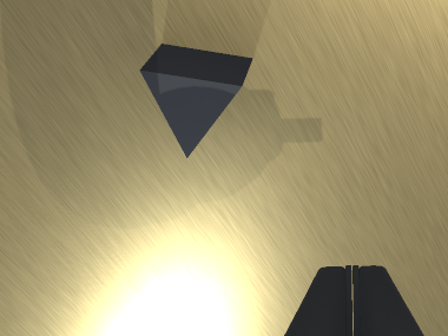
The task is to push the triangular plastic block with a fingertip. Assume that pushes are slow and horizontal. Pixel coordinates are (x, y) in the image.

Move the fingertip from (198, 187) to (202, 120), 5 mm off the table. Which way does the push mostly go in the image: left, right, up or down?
up

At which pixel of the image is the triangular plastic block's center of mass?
(198, 90)

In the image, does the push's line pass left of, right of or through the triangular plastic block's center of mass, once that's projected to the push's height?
Through it

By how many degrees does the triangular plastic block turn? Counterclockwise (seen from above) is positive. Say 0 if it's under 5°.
0
